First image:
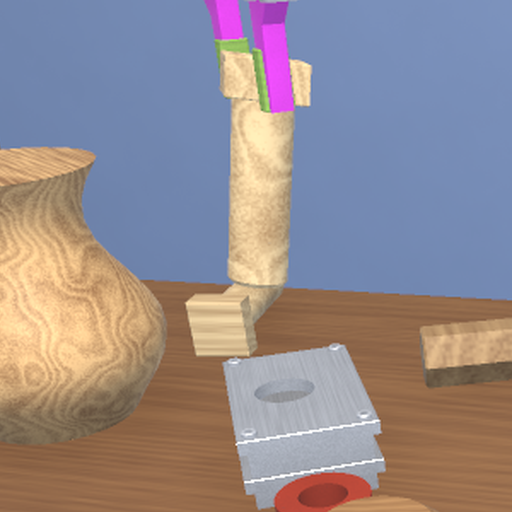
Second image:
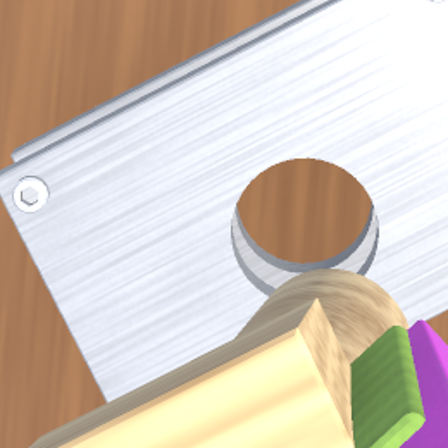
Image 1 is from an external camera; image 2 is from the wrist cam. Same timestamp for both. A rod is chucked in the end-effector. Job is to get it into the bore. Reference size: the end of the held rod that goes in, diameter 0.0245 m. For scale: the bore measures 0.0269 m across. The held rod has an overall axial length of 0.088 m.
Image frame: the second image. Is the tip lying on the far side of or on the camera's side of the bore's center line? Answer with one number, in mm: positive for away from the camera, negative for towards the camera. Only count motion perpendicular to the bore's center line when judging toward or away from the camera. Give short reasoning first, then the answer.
The second image: tip at (333, 351), bore at (304, 232)
The first image: tip at (257, 282), bore at (284, 390)
Let g be the gap along the axis, d the offset away from the second image's camera, and s the offset to the right in the second image
s ≈ 3.7 mm
In the second image it looks 17.0 mm out along the axis: 0.29 g + 0.96 d - 0.02 s = 17.0
In the first image it looks 46.1 mm out along the axis: 0.92 g + 0.15 d - 0.36 s = 46.1
Solving: g = 51.2 mm, d = 2.3 mm
Answer: +2.3

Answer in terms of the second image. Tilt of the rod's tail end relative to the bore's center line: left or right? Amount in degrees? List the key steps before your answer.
Tip at (333, 351)
30 mm back along its center line: (305, 404)
If it were straight, that would be at (338, 440)
The difference has a component of 31.3 px left
At about 7.82 px/mm, that's 31.3 / 7.82 = 4.0 mm
Its tail end leans asin(4.0 / 30) = 8° that way, so its tip points right
Answer: 8 degrees left

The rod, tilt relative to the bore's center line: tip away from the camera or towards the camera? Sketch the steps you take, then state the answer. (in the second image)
Tip at (333, 351)
30 mm back along its center line: (305, 404)
If it were straight, that would be at (338, 440)
The difference has a component of 35.2 px towards the camera
At about 7.82 px/mm, that's 35.2 / 7.82 = 4.5 mm
Its tail end leans asin(4.5 / 30) = 9° that way, so its tip points away from the camera
Answer: Away
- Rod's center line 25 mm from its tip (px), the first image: (259, 222)
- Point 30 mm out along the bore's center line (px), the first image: (274, 326)
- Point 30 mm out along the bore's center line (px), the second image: (305, 287)
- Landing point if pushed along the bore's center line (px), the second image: (326, 245)
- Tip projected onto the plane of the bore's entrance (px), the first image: (276, 393)

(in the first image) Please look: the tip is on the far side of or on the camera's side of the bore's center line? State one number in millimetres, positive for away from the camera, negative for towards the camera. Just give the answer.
-2.4

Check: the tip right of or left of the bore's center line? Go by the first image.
Left

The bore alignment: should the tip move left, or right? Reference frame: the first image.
Right
